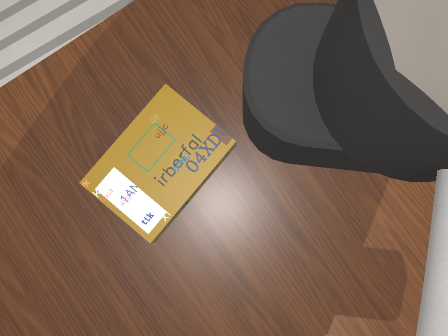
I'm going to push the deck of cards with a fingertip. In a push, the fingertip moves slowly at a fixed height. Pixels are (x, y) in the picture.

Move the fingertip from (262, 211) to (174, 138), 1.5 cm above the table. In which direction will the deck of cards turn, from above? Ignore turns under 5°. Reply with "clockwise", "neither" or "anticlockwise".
anticlockwise
